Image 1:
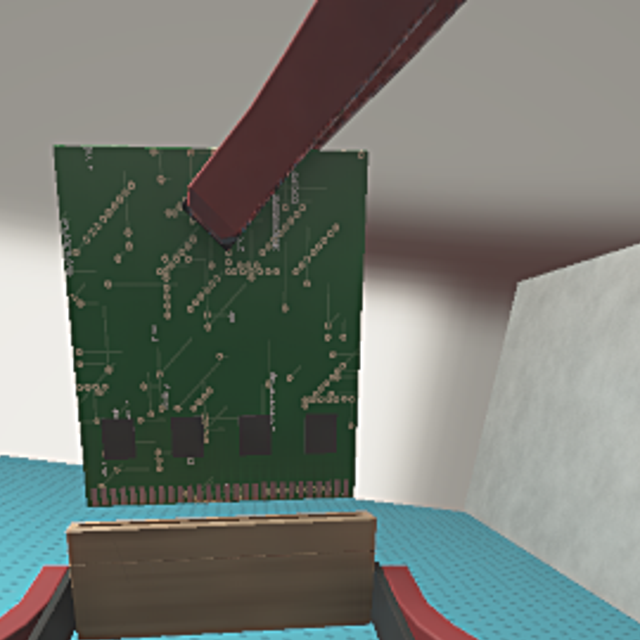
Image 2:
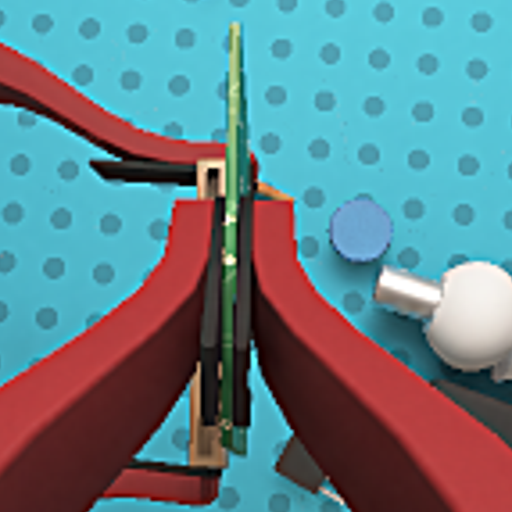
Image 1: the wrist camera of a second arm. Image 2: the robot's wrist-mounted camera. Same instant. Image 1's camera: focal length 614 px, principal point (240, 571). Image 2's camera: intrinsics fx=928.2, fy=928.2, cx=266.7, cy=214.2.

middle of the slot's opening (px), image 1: (223, 519)
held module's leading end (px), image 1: (223, 501)
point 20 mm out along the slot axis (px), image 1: (221, 420)
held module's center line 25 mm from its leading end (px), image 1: (220, 381)
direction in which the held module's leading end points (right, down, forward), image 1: [0.02, 0.95, 0.30]
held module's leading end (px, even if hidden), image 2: (245, 307)
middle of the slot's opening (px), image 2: (210, 306)
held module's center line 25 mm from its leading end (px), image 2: (240, 282)
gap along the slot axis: 2.3 mm
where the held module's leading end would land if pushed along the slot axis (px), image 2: (245, 309)
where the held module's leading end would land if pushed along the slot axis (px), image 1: (223, 512)
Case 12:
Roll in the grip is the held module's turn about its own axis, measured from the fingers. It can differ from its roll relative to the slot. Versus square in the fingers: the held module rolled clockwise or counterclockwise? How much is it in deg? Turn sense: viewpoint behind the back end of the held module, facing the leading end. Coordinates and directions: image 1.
0 degrees
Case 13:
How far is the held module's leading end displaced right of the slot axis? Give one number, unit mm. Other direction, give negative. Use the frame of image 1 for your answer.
0.0
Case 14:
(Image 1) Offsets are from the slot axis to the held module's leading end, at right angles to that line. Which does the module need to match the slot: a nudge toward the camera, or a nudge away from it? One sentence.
It needs a nudge toward the camera.
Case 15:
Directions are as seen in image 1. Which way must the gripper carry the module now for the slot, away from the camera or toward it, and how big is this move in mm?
Toward the camera, 7.2 mm.
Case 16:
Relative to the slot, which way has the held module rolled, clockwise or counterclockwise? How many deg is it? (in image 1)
0 degrees
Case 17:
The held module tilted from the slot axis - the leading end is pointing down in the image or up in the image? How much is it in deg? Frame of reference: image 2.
0 degrees
